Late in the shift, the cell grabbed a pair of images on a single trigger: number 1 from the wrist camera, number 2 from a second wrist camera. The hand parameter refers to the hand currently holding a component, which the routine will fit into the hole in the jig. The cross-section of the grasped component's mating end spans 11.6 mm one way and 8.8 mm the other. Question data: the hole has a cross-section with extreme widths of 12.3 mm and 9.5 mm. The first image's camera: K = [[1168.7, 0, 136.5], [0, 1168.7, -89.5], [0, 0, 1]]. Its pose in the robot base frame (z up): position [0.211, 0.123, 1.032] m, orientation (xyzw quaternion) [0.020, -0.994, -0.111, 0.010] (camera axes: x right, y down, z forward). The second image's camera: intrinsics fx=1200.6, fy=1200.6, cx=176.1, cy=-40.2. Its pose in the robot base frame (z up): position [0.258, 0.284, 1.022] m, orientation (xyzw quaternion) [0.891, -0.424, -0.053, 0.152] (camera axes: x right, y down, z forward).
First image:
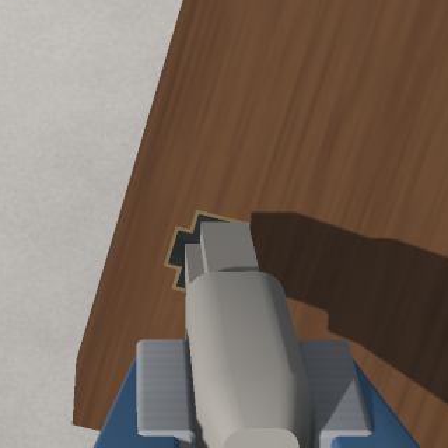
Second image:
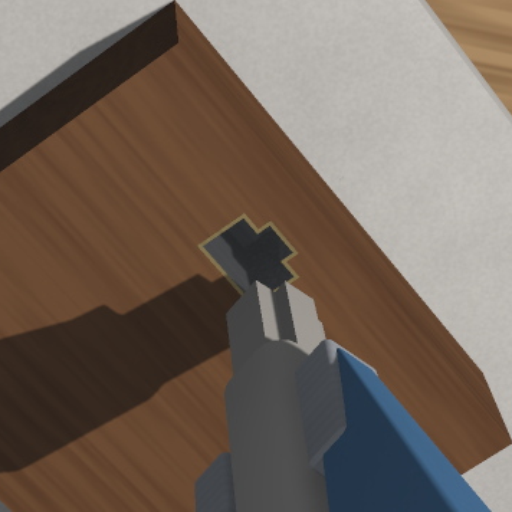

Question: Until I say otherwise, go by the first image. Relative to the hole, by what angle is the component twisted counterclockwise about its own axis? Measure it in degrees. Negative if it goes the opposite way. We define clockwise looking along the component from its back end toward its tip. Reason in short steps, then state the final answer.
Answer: Across its tip, its midline runs from (192, 258) to (254, 258)
Matched to the hole, that would run from (193, 251) to (253, 265)
So it's rolled about 15° counterclockwise
Answer: 15
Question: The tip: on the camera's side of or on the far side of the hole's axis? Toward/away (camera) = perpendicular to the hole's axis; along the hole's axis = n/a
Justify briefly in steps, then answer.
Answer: The first image: tip at (223, 258), hole at (210, 255)
The second image: tip at (273, 317), hole at (248, 261)
Let g be the gap along the axis, d the offset away from the first image's camera, and s the offset to the right in the first image
s ≈ 1.8 mm
In the first image it looks 0.6 mm out along the axis: 0.49 g + 0.87 d - 0.01 s = 0.6
In the second image it looks 7.8 mm out along the axis: 0.54 g - 0.51 d + 0.67 s = 7.8
Solving: g = 8.4 mm, d = -4.0 mm
Answer: Camera's side
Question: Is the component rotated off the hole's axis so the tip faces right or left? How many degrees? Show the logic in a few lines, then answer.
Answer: Tip at (223, 258)
30 mm back along its center line: (247, 390)
If it were straight, that would be at (245, 390)
The difference has a component of 1.4 px right
At about 8.61 px/mm, that's 1.4 / 8.61 = 0.2 mm
Its back end leans asin(0.2 / 30) = 0° that way
Answer: 0 degrees
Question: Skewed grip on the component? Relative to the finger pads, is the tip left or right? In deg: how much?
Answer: Left, 1 degree
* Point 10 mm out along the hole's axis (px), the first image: (216, 292)
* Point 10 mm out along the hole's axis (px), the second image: (255, 302)
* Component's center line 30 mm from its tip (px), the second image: (302, 475)
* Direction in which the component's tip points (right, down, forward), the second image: [-0.03, -0.32, 0.95]
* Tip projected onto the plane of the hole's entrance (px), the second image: (267, 282)
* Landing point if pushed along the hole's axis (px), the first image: (218, 229)
